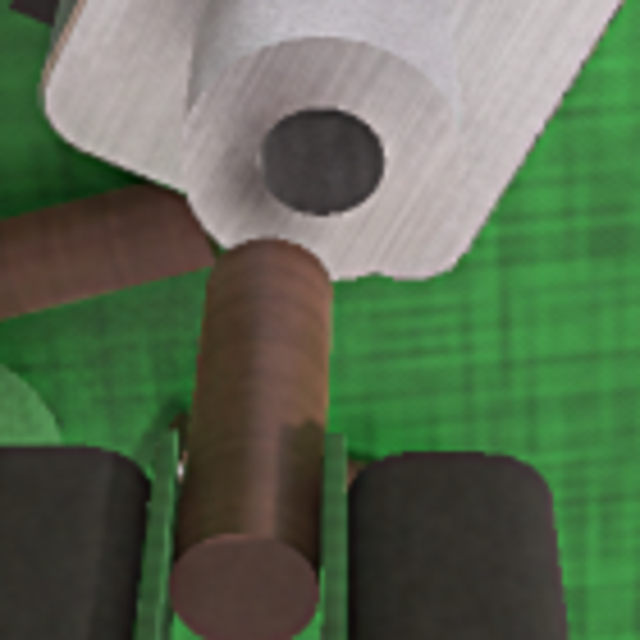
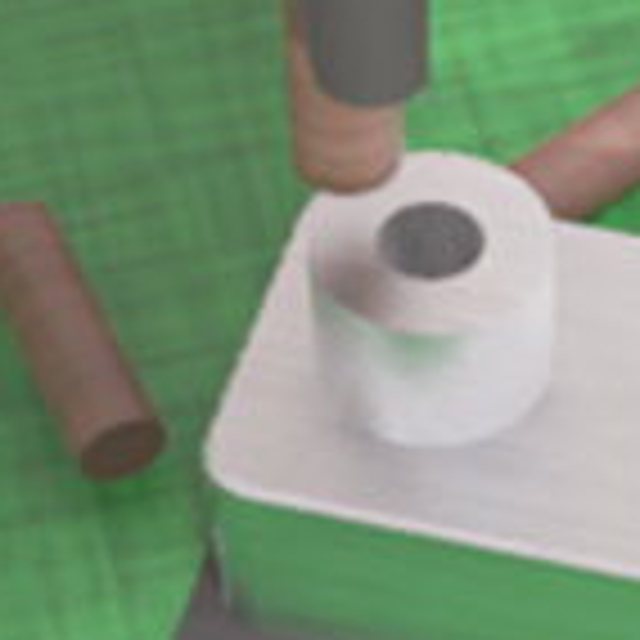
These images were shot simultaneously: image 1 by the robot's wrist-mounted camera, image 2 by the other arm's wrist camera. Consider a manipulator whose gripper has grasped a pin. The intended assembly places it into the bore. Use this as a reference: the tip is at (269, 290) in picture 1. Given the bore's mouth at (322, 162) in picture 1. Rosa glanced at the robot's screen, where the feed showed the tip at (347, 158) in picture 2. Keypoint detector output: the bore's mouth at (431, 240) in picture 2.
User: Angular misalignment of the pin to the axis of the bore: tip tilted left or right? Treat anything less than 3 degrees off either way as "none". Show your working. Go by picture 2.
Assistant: Tip at (347, 158)
10 mm back along its center line: (342, 70)
If it were straight, that would be at (342, 72)
The difference has a component of 0.5 px left
At about 12.03 px/mm, that's 0.5 / 12.03 = 0.0 mm
Its tail end leans asin(0.0 / 10) = 0° that way
=> none
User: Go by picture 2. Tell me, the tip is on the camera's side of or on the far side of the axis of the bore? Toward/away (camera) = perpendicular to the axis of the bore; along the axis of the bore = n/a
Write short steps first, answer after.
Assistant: Picture 2: tip at (347, 158), bore at (431, 240)
Picture 1: tip at (269, 290), bore at (322, 162)
Let g be the gap along the axis, d the offset away from picture 2's camera, and s the offset to the right in picture 2
s ≈ -7.1 mm
In picture 2 it looks 7.2 mm out along the axis: 0.69 g + 0.73 d + 0.02 s = 7.2
In picture 1 it looks -3.8 mm across the axis (right is positive): -0.99 d + 0.14 s = -3.8
Solving: g = 7.6 mm, d = 2.8 mm
=> far side
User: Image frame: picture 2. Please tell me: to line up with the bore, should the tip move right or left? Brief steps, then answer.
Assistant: Tip at (347, 158), bore at (431, 240)
Gap along the axis ≈ 7.6 mm
Pushed straight in, it lands at (351, 219)
Its miss has a component of 79.5 px left
Scale that way ≈ 11.26 px/mm
Offset = 79.5 / 11.26 = 7.1 mm
=> right
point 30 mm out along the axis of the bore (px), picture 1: (317, 412)
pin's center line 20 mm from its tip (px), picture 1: (254, 466)
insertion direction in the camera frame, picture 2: [-0.05, 0.58, 0.81]
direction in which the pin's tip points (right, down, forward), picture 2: [-0.05, 0.60, 0.80]
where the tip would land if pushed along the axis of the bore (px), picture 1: (272, 232)
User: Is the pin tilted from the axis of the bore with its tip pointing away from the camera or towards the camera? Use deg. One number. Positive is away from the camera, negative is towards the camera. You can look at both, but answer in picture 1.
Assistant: 0
